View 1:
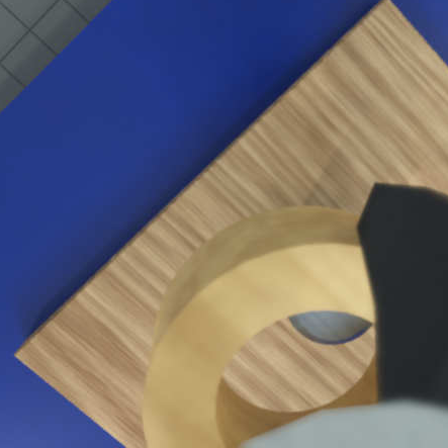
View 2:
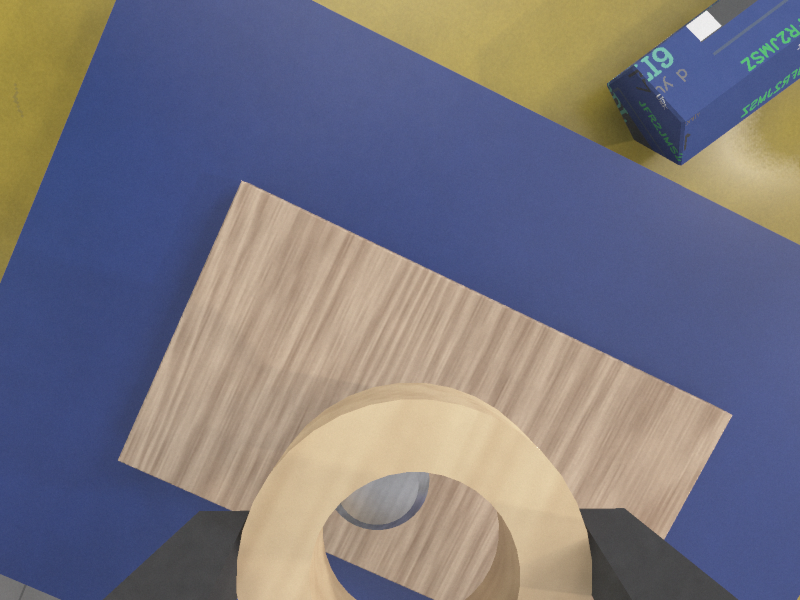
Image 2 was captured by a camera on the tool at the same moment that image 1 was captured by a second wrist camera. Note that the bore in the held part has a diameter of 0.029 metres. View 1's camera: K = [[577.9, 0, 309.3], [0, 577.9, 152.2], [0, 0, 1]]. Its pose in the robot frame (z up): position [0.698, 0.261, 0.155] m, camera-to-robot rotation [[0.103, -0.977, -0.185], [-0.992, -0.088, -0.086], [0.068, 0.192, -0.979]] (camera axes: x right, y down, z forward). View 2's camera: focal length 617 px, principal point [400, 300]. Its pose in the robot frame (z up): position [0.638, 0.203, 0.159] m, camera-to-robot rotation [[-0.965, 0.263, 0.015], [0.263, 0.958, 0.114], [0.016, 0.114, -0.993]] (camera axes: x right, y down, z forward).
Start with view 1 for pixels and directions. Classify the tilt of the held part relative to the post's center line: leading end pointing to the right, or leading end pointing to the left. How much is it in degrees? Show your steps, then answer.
Leading end at [298, 339]
10 mm back along its center line: [307, 373]
If it were straight, that would be at [301, 371]
The difference has a component of 6.0 px to the right
At about 6.38 px/mm, that's 6.0 / 6.38 = 0.9 mm
Its tail end leans asin(0.9 / 10) = 5° that way, so its leading end points to the left
Final answer: 5 degrees left

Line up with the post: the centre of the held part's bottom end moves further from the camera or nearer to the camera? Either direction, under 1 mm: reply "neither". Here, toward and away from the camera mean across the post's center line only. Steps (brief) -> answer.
View 1: leading end at [298, 339], post at [334, 305]
View 2: leading end at [411, 530], post at [377, 485]
Let g be the gap along the axis, d the offset away from view 1's camera, and s the offset to the right in view 1
s ≈ -7.5 mm
In view 1 it looks 4.1 mm out along the axis: 0.45 g + 0.89 d + 0.07 s = 4.1
In view 2 it looks 6.9 mm out along the axis: 0.4 g - 0.5 d - 0.77 s = 6.9
Solving: g = 5.7 mm, d = 2.3 mm
Final answer: Nearer

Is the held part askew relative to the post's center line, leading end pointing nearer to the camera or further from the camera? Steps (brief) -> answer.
If it were straight, the held part would be seen about 29° from end-on
It's seen about 32° from end-on
Its tail end leans 32 - 29 = 3° further from the camera, so its leading end points nearer to the camera
Final answer: Nearer

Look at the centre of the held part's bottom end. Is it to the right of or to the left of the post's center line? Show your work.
Leading end at [298, 339], post at [334, 305]
Gap along the axis ≈ 5.8 mm
Pushed straight on, it lands at [296, 323]
Its miss has a component of 40.6 px to the left
Scale that way ≈ 5.45 px/mm
Offset = 40.6 / 5.45 = 7.4 mm
Final answer: Left

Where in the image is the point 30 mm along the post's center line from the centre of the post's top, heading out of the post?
[359, 407]

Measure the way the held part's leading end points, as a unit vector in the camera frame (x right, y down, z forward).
[-0.17, -0.23, 0.96]

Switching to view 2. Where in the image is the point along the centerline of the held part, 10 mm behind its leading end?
[413, 556]

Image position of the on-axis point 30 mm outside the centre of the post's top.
[372, 584]

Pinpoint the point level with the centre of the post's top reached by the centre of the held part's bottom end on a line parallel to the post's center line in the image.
[410, 514]

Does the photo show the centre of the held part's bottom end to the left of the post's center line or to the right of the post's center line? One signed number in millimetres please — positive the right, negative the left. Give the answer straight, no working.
5.6

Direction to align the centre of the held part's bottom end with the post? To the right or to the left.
Left
